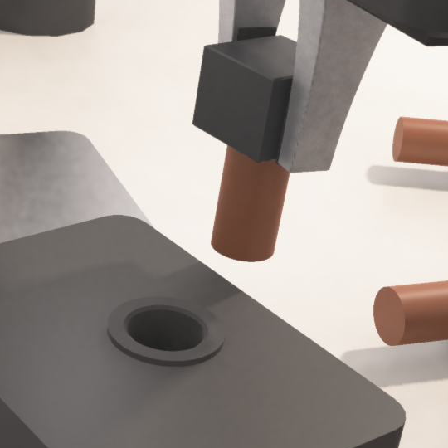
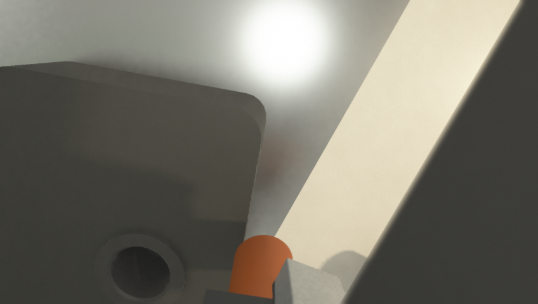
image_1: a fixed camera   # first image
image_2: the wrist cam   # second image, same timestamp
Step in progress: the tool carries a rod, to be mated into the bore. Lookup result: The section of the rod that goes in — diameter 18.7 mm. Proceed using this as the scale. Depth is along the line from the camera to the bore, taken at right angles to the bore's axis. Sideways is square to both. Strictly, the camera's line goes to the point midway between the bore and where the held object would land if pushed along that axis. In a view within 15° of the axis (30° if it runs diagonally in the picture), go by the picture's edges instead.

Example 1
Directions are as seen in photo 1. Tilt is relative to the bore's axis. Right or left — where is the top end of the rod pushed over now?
It is pushed over to the right.
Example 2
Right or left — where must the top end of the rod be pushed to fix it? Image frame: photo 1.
It must be pushed to the left.
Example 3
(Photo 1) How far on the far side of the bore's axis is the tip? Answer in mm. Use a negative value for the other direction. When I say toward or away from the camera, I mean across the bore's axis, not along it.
+40.9
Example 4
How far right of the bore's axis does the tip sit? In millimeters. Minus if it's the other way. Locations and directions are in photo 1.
+18.0
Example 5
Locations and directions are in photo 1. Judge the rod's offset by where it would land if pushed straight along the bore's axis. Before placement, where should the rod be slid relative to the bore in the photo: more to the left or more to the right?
It should be slid more to the left.
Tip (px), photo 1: (242, 246)
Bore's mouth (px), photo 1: (166, 327)
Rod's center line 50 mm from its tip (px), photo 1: (272, 85)
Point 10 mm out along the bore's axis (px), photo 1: (169, 295)
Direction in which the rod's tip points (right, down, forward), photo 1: [-0.08, 0.86, 0.50]
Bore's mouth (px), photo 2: (139, 274)
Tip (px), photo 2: (263, 260)
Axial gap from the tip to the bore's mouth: 5.6 mm
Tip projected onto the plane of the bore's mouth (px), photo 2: (264, 251)
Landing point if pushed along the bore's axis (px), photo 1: (239, 263)
